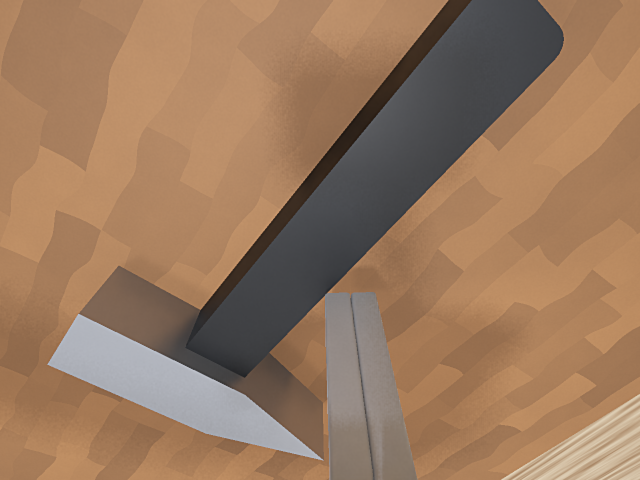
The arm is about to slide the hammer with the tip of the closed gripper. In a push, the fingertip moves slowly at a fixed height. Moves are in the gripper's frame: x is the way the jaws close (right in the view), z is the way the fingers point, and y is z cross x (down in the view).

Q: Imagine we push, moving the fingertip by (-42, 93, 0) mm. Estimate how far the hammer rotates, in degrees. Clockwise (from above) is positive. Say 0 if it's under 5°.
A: 31

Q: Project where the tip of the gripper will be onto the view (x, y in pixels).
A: (257, 469)

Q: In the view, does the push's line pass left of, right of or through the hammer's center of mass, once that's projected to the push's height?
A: Right of it
